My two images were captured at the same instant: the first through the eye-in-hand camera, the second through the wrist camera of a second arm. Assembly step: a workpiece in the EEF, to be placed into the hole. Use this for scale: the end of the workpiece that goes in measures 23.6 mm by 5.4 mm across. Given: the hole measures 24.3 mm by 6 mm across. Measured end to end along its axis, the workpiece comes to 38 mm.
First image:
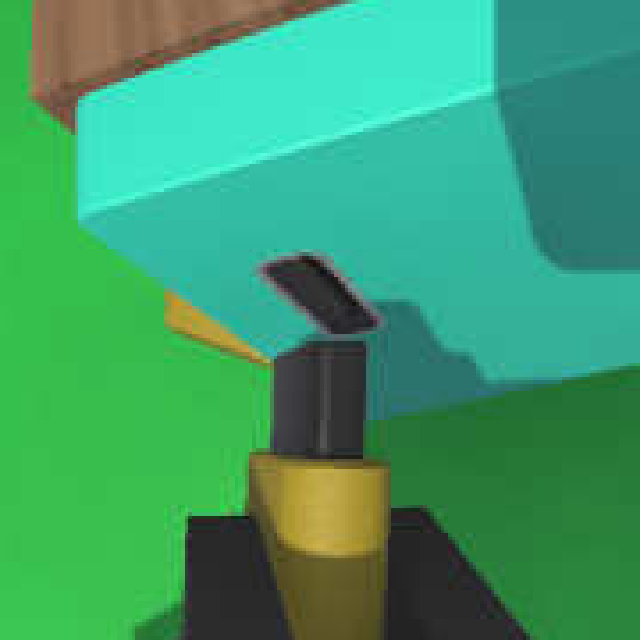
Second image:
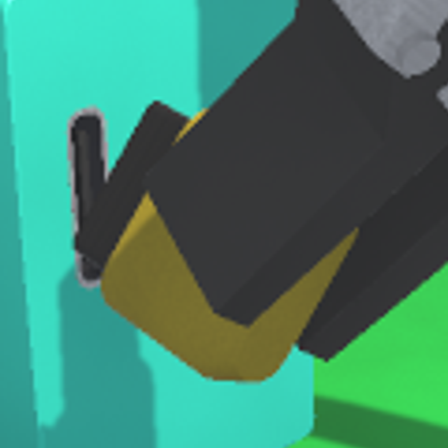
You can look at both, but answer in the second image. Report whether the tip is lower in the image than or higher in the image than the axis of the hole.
higher
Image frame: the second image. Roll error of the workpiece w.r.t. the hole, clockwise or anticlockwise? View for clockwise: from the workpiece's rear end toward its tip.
clockwise
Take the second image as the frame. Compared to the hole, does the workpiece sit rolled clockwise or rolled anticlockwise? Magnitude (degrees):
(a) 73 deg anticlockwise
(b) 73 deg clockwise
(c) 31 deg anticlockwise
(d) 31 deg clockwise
d
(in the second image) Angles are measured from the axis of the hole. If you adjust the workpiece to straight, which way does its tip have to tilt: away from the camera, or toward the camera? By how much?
Toward the camera, 7 degrees
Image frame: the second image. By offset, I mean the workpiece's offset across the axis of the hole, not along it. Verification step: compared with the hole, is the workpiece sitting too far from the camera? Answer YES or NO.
NO
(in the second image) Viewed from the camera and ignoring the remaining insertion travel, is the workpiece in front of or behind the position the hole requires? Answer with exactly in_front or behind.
in_front
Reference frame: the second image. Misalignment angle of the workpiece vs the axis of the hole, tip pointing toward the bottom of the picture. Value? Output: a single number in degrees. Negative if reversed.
-15
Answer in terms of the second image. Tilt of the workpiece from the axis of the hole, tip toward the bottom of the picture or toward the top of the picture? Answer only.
up
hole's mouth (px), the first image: (325, 299)
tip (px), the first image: (315, 350)
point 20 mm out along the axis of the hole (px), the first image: (344, 480)
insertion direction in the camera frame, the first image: [-0.01, -0.90, 0.44]
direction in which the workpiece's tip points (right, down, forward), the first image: [0.05, -0.98, 0.18]
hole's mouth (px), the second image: (91, 198)
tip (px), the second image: (122, 178)
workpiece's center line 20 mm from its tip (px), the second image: (210, 235)
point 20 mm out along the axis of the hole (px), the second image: (197, 219)
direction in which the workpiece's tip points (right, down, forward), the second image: [-0.59, -0.36, 0.72]
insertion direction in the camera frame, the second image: [-0.74, -0.13, 0.66]
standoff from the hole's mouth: 6.9 mm
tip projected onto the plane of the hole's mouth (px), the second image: (86, 172)
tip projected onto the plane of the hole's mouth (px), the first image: (309, 288)
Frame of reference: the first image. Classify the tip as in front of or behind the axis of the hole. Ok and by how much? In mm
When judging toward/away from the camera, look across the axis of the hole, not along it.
3.6 mm in front
